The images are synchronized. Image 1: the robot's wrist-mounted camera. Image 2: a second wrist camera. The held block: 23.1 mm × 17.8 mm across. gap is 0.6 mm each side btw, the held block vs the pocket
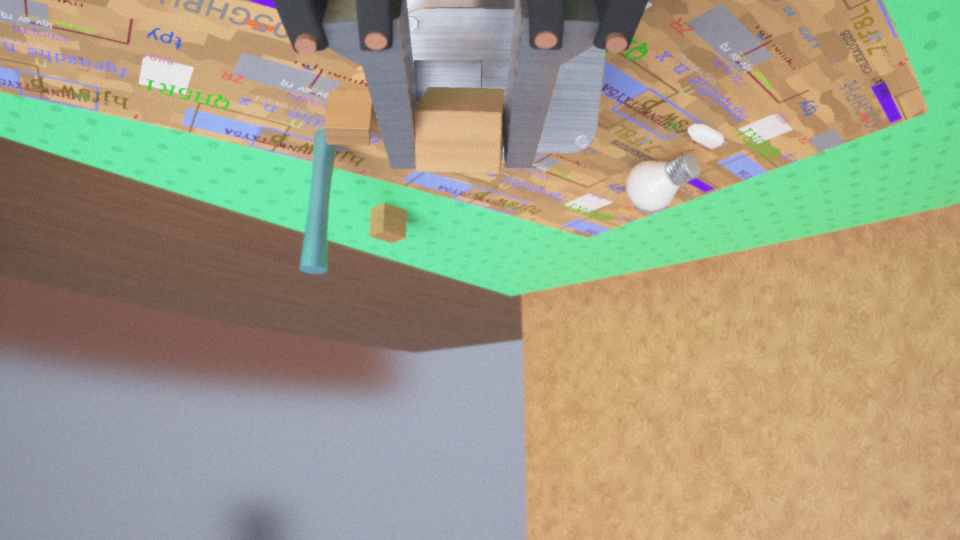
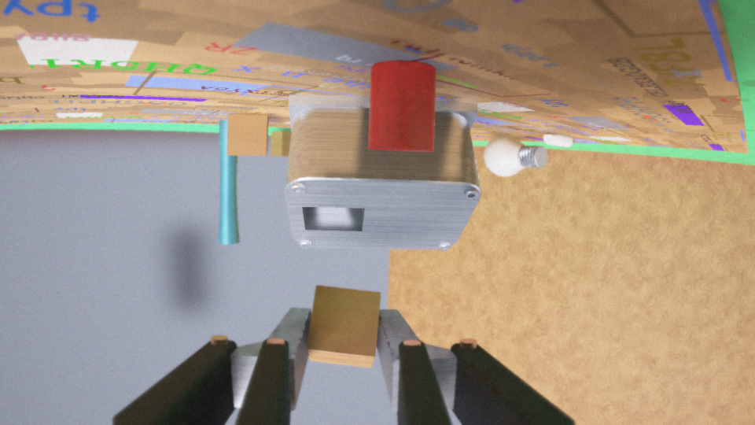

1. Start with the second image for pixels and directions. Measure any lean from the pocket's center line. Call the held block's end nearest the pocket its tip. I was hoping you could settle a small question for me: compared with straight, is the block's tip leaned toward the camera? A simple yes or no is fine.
No
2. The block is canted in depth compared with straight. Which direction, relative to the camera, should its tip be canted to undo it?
Toward the camera
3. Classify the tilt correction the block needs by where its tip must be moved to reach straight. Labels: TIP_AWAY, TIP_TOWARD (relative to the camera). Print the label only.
TIP_TOWARD
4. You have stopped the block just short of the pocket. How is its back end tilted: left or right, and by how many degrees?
Left, 6°
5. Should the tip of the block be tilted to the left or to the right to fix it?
The tip should be tilted to the left.
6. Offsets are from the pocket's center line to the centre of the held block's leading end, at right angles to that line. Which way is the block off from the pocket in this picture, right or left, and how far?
Right, 6.3 mm
